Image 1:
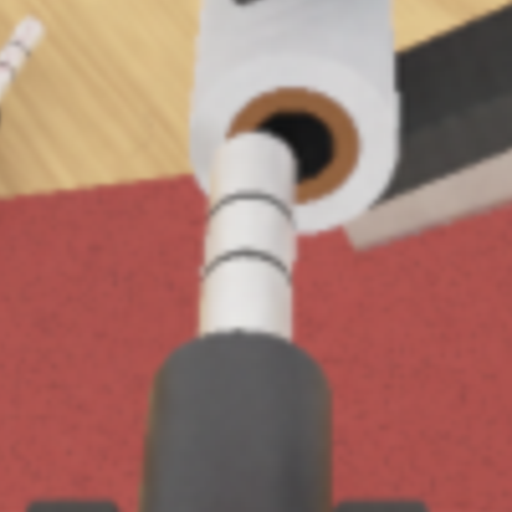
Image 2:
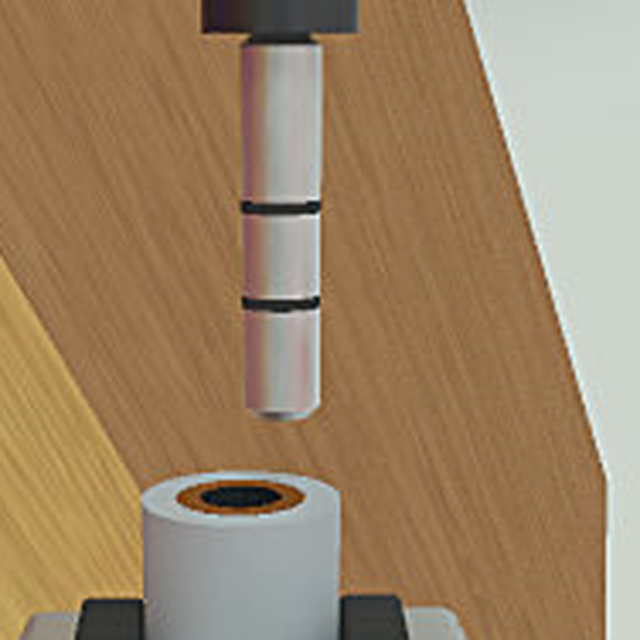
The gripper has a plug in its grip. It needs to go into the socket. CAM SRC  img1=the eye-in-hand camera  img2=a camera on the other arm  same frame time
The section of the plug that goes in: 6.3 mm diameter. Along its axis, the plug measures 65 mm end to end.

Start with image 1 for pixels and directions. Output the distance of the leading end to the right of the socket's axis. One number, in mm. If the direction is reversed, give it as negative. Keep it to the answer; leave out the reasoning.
-3
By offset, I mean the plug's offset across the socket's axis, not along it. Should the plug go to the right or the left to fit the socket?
It should go to the right.
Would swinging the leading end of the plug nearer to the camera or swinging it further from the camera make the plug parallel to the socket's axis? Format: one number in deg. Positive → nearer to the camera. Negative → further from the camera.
0
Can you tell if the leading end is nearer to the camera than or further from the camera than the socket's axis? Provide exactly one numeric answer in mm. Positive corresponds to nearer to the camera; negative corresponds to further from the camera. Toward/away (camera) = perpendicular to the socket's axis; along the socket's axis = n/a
2
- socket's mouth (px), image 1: (292, 146)
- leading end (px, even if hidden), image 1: (253, 163)
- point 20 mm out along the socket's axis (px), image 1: (288, 292)
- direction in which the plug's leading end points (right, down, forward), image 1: [0.05, -0.62, 0.78]
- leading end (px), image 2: (280, 415)
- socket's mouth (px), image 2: (240, 497)
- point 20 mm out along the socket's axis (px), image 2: (238, 252)
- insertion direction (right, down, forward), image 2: [0.00, 0.96, 0.28]
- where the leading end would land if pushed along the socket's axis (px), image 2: (281, 491)
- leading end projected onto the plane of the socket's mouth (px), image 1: (256, 119)
